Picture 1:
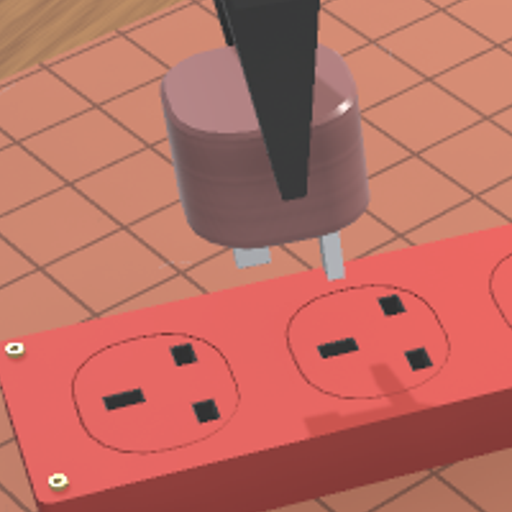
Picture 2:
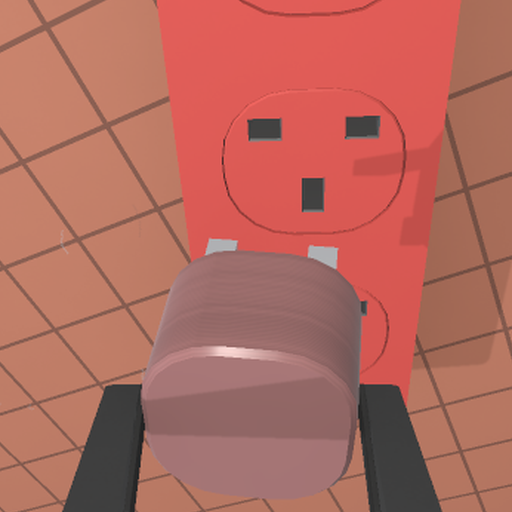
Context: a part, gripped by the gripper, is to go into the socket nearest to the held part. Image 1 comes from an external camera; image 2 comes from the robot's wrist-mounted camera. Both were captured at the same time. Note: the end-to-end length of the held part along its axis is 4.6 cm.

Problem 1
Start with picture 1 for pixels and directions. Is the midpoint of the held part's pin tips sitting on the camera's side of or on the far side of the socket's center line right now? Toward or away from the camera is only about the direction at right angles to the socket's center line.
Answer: far side
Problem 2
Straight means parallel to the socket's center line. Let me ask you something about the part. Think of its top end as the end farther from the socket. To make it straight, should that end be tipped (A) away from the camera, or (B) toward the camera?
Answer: B
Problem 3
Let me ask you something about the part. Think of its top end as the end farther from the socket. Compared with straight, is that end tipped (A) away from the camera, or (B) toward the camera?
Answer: A
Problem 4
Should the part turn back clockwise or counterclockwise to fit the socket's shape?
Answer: counterclockwise
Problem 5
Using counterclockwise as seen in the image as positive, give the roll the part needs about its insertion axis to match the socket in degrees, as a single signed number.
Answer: 3.0
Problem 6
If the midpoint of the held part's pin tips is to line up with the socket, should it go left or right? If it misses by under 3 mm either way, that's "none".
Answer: right
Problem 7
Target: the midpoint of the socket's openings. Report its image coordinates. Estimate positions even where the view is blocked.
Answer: (367, 340)
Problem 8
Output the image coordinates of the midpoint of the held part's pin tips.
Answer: (284, 256)
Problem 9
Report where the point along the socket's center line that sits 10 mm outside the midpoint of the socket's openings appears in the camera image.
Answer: (364, 308)
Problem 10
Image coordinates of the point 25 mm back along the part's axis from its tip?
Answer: (270, 165)
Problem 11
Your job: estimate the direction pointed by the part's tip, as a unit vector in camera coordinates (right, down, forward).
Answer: [0.00, 0.74, 0.67]
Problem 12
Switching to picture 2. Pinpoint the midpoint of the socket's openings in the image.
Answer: (313, 167)
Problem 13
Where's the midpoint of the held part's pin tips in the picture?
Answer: (272, 283)
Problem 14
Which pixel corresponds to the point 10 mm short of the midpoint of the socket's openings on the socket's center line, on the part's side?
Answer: (313, 190)
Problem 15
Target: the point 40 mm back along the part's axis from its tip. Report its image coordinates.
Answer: (251, 410)
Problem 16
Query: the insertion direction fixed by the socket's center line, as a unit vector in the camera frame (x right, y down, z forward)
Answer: [0.05, -0.74, 0.67]
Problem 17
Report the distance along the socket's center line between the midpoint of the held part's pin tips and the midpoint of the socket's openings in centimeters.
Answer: 2.34 cm
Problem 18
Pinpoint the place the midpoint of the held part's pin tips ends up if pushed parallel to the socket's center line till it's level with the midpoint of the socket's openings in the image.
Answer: (275, 224)
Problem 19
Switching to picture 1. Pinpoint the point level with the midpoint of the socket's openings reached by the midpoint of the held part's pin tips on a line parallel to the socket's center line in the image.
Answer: (294, 332)
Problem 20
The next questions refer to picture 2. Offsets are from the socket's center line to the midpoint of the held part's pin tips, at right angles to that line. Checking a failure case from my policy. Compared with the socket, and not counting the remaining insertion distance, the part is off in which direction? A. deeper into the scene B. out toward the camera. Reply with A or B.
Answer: A
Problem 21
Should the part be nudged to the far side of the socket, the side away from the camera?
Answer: No
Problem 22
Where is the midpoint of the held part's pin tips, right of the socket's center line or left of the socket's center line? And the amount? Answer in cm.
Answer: left, 0.89 cm
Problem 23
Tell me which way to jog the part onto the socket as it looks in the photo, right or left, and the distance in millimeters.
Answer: Right, 8.9 millimeters
